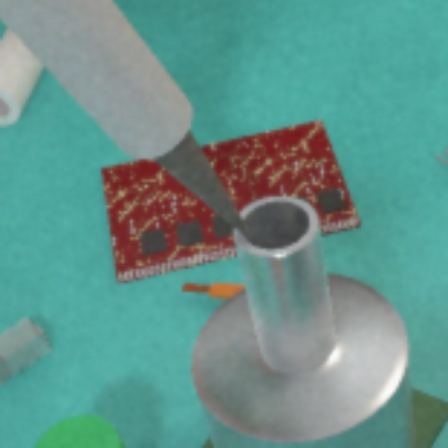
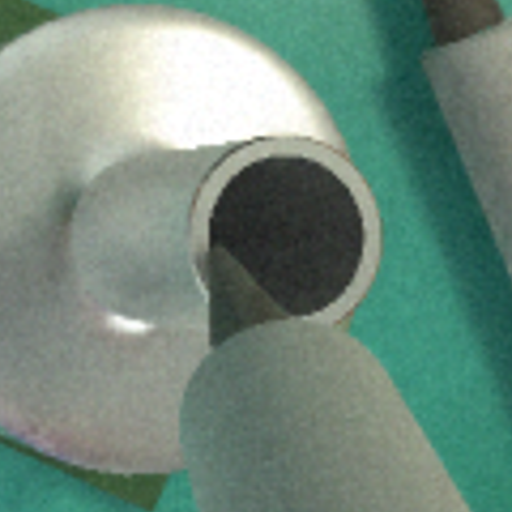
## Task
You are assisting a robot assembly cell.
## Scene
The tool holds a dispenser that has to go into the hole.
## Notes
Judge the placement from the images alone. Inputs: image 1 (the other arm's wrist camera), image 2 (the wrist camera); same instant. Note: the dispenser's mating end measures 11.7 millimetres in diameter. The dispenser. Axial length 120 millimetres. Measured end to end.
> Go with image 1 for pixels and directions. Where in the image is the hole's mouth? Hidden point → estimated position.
(275, 224)
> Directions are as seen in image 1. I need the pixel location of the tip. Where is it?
(243, 228)
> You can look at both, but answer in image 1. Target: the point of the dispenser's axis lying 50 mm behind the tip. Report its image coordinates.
(148, 116)
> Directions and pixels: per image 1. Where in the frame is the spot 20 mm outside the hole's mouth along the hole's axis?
(264, 164)
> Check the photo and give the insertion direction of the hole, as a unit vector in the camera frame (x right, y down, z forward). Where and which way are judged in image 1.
[0.05, 0.67, 0.74]
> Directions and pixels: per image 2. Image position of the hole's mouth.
(286, 236)
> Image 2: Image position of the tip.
(217, 256)
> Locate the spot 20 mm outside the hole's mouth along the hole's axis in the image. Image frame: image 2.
(365, 235)
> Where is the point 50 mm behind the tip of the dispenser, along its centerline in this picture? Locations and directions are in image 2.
(293, 436)
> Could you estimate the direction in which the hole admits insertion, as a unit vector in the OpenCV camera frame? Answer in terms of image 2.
[-0.16, 0.04, 0.99]
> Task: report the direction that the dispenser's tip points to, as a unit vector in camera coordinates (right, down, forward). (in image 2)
[0.06, -0.24, 0.97]
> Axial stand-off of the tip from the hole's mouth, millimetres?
0.6 mm
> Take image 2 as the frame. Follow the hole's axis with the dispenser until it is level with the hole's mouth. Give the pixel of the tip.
(215, 256)
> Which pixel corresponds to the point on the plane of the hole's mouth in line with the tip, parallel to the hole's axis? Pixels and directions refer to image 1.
(243, 230)
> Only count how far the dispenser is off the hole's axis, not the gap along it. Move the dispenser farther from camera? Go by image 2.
Yes
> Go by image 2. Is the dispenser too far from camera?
No
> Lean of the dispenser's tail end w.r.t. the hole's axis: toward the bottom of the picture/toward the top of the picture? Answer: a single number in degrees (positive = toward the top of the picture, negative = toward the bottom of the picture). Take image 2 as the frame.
-16
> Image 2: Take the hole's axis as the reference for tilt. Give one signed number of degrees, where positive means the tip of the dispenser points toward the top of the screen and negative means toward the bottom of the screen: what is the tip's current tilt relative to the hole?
16
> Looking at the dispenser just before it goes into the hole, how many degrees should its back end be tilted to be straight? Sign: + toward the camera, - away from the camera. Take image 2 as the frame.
-12°
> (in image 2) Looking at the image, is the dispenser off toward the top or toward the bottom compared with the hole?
It's off toward the bottom of the image.
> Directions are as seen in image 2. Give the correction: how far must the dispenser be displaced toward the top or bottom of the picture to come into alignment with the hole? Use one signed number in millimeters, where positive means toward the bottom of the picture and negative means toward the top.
-2.2 mm
